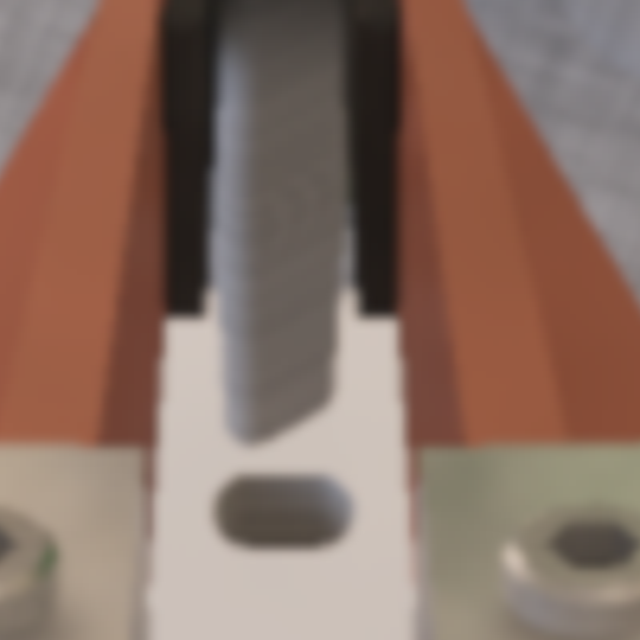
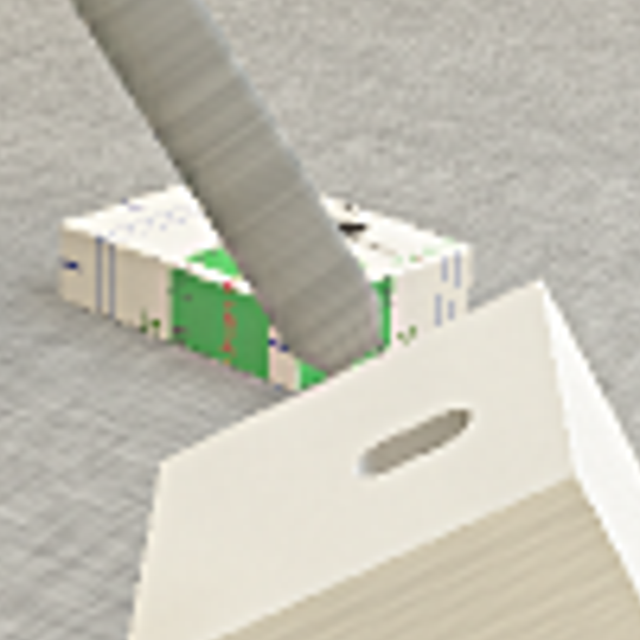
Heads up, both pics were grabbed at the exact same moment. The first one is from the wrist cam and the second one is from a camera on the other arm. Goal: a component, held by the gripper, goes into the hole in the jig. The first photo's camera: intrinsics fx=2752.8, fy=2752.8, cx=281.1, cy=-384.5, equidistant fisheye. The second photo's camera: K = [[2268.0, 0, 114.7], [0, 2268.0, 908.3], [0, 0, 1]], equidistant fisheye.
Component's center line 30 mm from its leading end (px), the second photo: [193, 91]
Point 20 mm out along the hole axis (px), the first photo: [283, 440]
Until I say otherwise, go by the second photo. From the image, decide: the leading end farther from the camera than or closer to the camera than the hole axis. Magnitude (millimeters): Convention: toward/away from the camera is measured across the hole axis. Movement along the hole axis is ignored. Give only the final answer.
Closer, 4.6 mm
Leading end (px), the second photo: [354, 358]
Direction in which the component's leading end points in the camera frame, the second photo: [0.52, 0.72, 0.46]
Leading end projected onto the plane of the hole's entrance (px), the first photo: [279, 463]
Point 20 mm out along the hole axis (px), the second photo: [313, 277]
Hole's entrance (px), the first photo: [283, 511]
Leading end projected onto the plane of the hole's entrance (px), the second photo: [415, 462]
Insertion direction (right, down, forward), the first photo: [0.00, 0.59, 0.81]
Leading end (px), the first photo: [279, 419]
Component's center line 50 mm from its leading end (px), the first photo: [281, 205]
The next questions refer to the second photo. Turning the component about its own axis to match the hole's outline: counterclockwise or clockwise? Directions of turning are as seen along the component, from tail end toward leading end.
Clockwise
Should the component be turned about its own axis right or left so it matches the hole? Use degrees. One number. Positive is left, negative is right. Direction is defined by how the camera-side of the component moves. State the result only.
31
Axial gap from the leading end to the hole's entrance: 12.5 mm
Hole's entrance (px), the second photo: [411, 443]
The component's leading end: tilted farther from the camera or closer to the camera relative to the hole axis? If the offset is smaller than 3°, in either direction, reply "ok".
ok
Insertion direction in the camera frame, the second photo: [0.52, 0.71, 0.48]
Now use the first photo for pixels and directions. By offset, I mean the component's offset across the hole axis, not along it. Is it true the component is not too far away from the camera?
No
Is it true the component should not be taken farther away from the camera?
Yes
